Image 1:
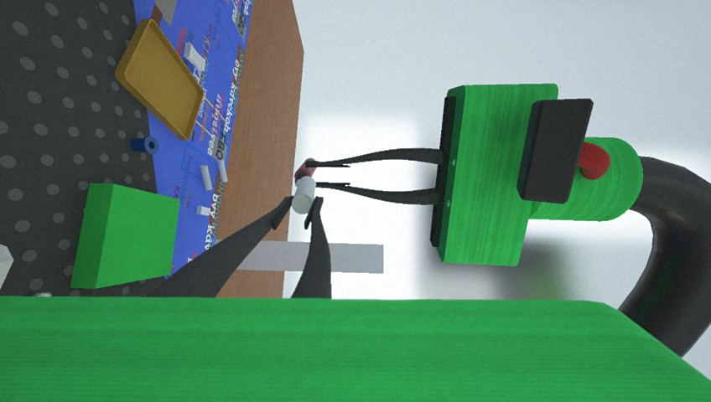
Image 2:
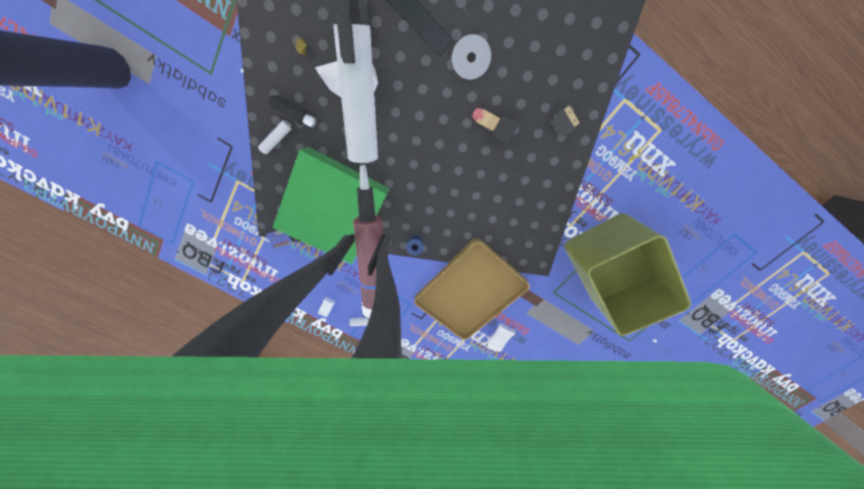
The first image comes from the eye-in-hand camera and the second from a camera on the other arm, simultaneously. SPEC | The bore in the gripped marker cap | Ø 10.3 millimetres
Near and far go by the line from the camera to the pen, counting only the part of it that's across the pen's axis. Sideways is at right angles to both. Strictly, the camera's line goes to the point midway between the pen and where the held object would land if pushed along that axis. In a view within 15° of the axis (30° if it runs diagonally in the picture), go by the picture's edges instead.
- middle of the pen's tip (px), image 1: (296, 185)
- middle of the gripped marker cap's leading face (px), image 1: (307, 184)
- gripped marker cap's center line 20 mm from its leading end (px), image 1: (305, 191)
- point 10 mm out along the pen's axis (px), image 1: (294, 188)
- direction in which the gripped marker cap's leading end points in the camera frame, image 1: [-0.09, -0.30, 0.95]
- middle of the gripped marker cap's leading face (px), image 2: (363, 158)
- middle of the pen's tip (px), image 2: (362, 165)
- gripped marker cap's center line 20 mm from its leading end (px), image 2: (359, 110)
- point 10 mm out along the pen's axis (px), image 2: (360, 144)
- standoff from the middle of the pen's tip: 5.4 mm
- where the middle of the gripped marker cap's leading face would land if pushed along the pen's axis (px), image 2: (364, 170)
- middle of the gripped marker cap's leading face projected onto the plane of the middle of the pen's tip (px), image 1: (308, 182)
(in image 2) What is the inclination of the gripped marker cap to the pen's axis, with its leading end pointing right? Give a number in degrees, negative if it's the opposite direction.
0
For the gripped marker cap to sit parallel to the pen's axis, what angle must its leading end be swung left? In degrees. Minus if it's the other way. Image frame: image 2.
0
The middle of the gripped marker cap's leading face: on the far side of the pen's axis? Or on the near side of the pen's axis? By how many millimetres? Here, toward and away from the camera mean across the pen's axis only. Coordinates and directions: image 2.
9.7 mm to the near side
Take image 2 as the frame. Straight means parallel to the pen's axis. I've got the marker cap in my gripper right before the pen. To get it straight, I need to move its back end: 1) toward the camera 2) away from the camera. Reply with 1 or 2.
2
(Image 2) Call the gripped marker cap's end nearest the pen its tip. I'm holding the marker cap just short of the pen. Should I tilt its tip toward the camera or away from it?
Toward the camera.
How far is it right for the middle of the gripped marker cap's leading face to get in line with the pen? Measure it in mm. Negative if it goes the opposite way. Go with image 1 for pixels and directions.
-6.5
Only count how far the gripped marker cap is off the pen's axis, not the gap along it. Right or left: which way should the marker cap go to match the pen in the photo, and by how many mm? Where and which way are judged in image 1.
Left, 6.5 mm
